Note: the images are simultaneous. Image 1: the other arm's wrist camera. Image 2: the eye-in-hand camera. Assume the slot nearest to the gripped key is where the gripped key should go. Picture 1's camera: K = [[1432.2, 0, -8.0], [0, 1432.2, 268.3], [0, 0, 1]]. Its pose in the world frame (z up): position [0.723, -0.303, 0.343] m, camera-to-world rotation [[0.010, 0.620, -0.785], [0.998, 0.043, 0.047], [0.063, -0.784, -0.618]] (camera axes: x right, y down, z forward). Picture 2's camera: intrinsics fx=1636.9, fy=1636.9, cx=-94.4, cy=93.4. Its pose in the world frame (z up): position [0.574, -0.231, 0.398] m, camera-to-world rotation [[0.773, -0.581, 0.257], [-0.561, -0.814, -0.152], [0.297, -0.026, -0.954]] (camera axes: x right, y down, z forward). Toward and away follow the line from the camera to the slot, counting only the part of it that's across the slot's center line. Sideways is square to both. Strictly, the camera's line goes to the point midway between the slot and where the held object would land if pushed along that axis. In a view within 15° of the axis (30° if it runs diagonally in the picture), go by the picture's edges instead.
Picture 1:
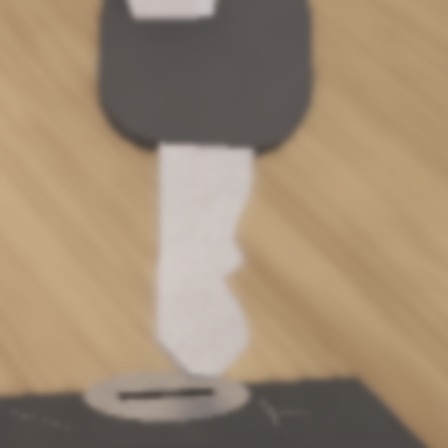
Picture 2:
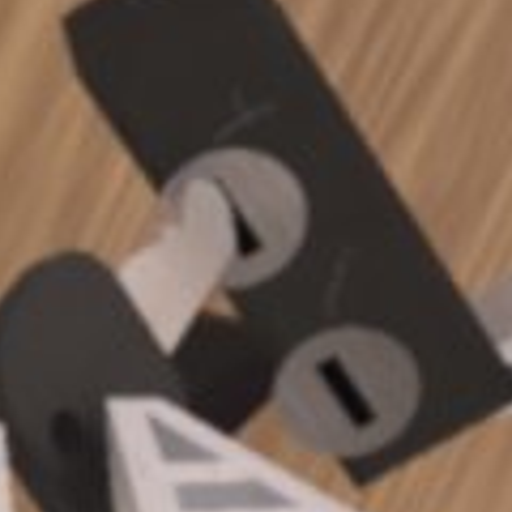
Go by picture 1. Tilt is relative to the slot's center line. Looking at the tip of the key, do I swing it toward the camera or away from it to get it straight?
Away

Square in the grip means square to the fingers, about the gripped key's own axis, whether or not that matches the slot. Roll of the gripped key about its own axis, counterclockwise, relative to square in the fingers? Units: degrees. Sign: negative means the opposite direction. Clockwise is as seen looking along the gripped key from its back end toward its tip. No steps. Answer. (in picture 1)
34

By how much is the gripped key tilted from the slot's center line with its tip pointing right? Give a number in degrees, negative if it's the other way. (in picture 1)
-1

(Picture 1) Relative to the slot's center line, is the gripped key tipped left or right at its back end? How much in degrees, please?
1° right
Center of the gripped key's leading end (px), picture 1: (203, 377)
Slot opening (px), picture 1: (166, 394)
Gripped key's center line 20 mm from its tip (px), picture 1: (204, 164)
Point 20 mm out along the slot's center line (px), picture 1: (161, 169)
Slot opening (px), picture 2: (230, 219)
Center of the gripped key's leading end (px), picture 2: (214, 198)
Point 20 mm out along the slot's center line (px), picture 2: (271, 310)
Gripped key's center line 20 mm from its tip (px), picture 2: (135, 315)
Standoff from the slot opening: 1.4 mm
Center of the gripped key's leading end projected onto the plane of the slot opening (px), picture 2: (211, 192)
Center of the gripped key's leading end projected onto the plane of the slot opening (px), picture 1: (203, 392)
